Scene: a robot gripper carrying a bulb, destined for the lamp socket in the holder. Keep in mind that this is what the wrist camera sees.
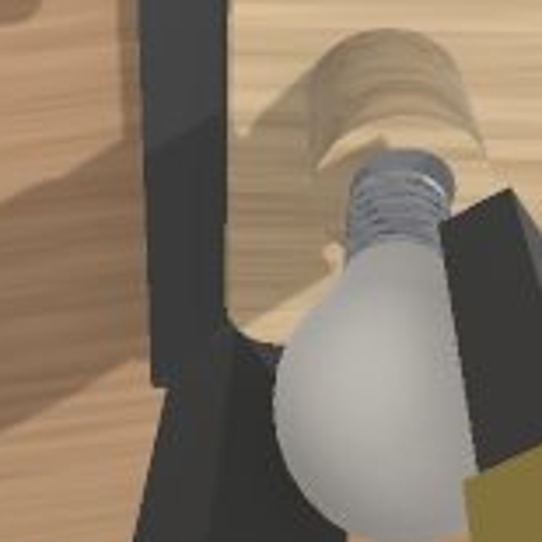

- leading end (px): [398, 205]
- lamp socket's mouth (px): [402, 191]
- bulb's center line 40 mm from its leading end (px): [399, 483]
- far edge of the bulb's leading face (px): [405, 242]
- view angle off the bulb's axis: 42°
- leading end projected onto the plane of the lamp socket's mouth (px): [395, 189]

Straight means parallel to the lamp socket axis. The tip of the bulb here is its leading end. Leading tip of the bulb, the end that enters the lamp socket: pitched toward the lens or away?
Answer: Toward the lens

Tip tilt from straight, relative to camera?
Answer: 2° toward the camera.

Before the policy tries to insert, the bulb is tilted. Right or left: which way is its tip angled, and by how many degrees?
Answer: Right, 7 degrees

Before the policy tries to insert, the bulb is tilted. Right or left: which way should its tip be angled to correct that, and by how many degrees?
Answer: Left, 7 degrees

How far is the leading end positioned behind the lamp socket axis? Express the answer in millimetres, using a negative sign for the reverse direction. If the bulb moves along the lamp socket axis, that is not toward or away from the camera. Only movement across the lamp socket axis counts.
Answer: -0.7

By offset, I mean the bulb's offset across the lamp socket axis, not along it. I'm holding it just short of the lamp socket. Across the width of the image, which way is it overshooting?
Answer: To the left.
